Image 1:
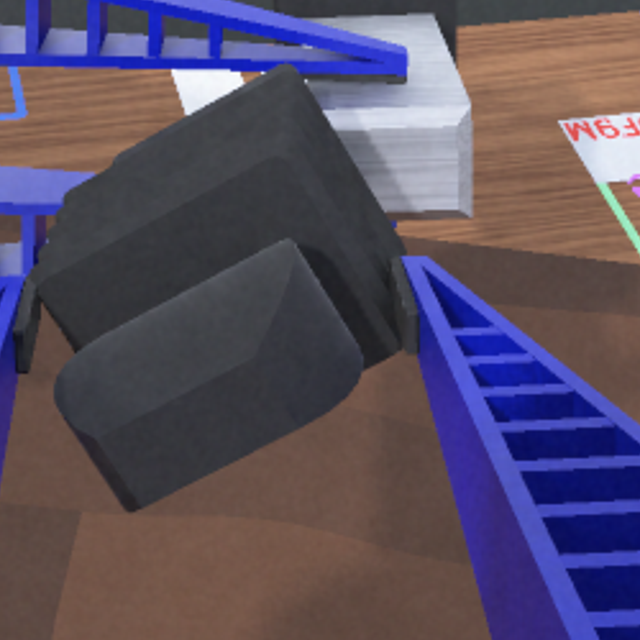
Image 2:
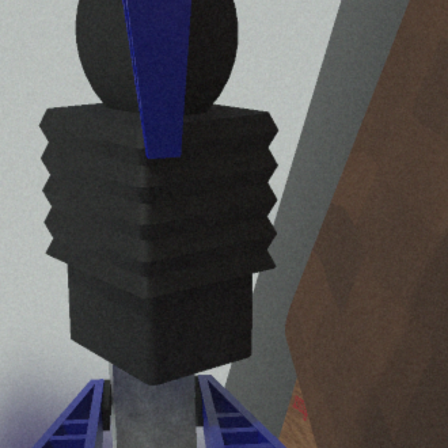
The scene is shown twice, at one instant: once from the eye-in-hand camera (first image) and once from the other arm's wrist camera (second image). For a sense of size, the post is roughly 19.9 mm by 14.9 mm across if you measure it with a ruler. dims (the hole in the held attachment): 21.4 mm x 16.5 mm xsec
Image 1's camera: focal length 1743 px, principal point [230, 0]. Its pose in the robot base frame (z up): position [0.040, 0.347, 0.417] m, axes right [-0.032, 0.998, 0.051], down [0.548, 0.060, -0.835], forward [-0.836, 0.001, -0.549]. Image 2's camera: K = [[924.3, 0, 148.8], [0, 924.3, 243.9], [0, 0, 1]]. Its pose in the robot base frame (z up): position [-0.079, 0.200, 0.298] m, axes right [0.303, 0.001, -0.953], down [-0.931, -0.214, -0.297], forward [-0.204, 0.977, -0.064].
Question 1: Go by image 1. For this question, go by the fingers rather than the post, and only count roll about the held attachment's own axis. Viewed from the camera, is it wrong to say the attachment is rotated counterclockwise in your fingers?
No
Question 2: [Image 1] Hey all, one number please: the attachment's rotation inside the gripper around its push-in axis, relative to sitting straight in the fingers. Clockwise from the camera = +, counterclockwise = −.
-28.6°
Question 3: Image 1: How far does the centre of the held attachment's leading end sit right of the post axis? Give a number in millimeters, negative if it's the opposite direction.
-18.6
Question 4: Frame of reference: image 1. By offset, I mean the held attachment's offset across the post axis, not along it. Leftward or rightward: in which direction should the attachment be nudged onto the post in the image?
Rightward
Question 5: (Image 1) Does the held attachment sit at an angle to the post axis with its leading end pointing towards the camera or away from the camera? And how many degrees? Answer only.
0.7 degrees towards
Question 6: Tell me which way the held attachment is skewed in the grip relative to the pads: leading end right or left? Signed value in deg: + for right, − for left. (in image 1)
5.5
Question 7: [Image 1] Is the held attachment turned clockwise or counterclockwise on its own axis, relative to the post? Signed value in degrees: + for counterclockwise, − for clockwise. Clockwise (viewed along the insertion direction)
28.6
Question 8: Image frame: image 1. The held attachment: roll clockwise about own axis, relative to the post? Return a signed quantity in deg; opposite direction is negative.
-28.6
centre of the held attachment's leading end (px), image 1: [242, 179]
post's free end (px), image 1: [393, 169]
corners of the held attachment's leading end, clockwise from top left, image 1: [108, 158], [290, 57], [377, 200], [196, 296]
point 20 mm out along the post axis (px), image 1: [407, 227]
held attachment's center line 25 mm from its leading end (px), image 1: [228, 258]
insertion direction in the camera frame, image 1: [0.01, -0.23, 0.97]
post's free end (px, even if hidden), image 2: [147, 321]
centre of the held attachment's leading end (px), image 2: [158, 347]
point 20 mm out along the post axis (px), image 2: [142, 218]
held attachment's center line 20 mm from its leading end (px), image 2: [156, 234]
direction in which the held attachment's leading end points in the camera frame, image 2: [0.02, 0.96, 0.27]
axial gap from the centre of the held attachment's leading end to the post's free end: 1.0 mm
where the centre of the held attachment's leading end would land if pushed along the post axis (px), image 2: [158, 352]
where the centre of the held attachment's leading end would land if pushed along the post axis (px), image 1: [242, 177]
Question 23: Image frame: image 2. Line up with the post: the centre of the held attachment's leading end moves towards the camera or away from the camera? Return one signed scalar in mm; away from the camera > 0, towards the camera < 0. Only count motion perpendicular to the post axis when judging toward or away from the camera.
18.5
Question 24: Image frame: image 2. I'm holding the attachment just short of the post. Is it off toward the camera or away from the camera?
It's off toward the camera.
